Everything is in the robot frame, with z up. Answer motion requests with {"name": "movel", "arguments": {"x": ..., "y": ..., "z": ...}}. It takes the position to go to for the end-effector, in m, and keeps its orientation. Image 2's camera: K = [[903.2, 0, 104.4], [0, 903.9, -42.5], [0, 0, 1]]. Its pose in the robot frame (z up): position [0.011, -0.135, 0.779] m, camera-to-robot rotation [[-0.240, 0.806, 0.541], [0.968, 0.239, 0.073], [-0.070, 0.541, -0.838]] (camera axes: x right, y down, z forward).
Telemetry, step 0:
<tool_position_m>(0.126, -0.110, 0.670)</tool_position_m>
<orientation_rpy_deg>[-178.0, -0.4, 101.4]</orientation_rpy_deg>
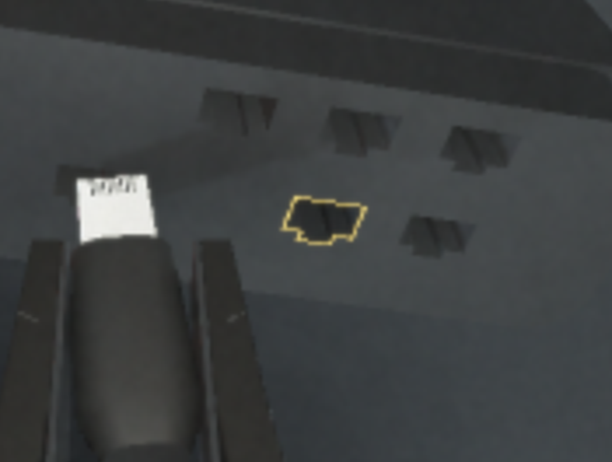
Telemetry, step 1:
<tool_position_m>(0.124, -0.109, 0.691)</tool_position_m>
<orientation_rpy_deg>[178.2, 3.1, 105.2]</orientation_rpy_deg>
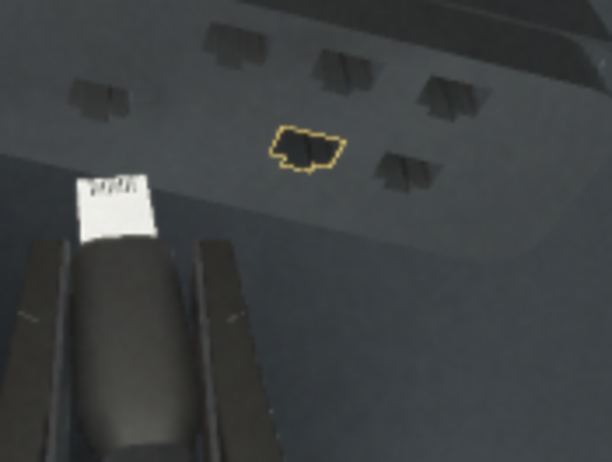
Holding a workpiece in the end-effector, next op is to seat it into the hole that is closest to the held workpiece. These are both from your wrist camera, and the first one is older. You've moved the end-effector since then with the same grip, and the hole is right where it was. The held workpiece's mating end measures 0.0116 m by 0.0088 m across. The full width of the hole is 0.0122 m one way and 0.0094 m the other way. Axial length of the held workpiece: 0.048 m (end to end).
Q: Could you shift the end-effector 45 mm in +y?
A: {"name": "movel", "arguments": {"x": 0.124, "y": -0.064, "z": 0.691}}
